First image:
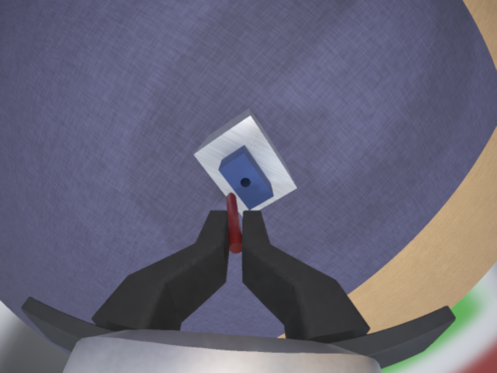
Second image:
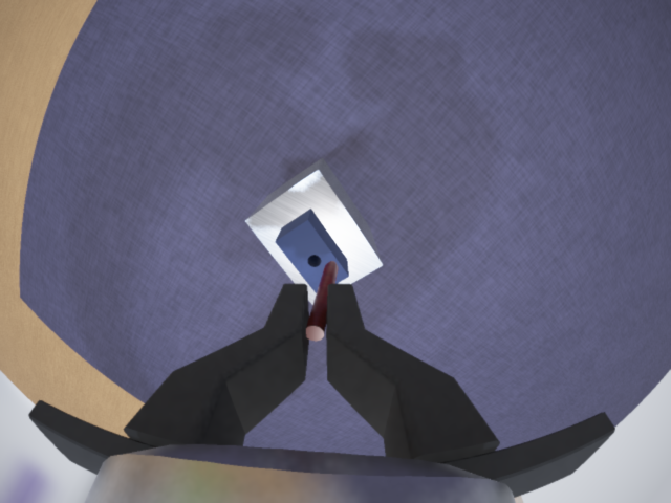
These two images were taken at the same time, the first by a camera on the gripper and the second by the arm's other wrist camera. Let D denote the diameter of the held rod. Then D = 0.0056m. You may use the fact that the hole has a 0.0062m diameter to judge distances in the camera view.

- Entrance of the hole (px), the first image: (245, 182)
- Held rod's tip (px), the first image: (230, 195)
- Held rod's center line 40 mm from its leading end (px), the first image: (235, 240)
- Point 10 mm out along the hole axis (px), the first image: (245, 189)
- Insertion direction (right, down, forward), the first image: [0.00, -0.40, 0.92]
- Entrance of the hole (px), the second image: (314, 261)
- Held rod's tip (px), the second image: (332, 264)
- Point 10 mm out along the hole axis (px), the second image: (313, 271)
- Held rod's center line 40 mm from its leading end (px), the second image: (317, 323)
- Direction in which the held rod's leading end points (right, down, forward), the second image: [0.11, -0.38, 0.92]
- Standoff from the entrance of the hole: 10 mm
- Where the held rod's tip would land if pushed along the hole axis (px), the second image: (332, 254)
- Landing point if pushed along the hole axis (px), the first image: (232, 187)
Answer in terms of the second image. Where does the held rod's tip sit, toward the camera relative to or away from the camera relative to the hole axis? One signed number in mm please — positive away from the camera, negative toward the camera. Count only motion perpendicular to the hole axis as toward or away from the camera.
-4
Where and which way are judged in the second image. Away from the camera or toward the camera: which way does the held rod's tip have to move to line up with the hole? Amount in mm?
Away, 4 mm
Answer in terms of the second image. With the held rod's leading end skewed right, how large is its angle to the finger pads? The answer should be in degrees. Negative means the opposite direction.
6
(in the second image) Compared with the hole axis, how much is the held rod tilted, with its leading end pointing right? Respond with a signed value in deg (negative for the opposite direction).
6
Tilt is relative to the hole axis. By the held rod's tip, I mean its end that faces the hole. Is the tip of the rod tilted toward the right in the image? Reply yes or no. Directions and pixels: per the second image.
yes
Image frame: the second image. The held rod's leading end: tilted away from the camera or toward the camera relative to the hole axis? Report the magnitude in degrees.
Toward, 1°
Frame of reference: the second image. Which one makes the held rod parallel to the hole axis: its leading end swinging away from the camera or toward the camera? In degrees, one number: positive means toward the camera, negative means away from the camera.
-1
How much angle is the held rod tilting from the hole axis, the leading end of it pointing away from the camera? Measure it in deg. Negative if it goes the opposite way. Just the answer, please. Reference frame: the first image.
1
